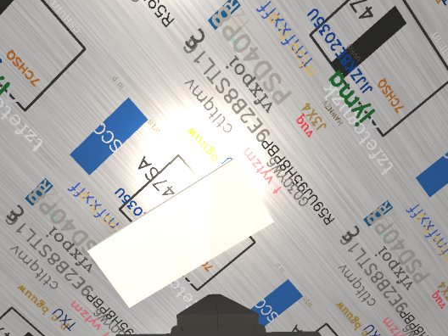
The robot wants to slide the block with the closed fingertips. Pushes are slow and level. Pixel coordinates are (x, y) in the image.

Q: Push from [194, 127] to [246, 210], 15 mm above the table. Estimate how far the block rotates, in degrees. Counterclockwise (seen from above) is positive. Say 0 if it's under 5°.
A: -33
